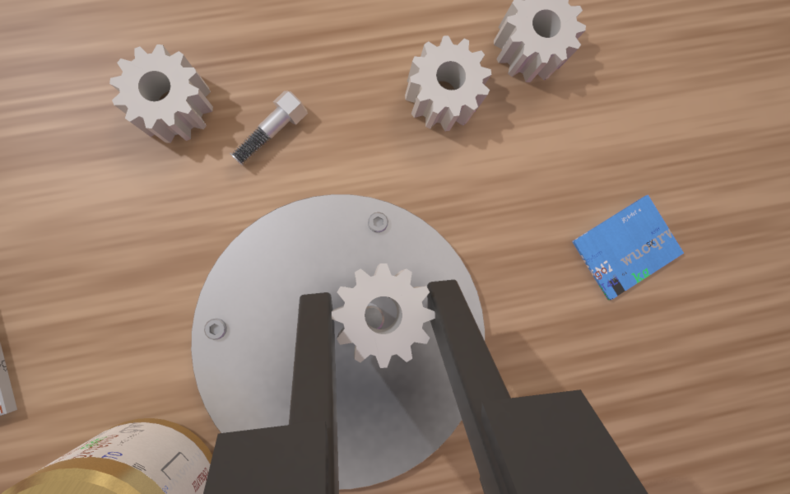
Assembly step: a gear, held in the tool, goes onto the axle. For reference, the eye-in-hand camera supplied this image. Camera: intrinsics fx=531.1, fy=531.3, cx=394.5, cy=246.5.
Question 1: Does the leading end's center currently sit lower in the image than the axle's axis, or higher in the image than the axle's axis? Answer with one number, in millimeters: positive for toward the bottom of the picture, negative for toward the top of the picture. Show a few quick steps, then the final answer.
Leading end at [380, 312], axle at [371, 318]
Gap along the axis ≈ 1.6 mm
Pushed straight on, it lands at [380, 311]
Its miss has a component of 6.9 px toward the top of the picture
Scale that way ≈ 3.51 px/mm
Offset = 6.9 / 3.51 = 2.0 mm
Final answer: -2.0
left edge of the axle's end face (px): [360, 318]
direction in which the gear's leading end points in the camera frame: [-0.08, 0.08, 0.99]
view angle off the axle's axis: 4°
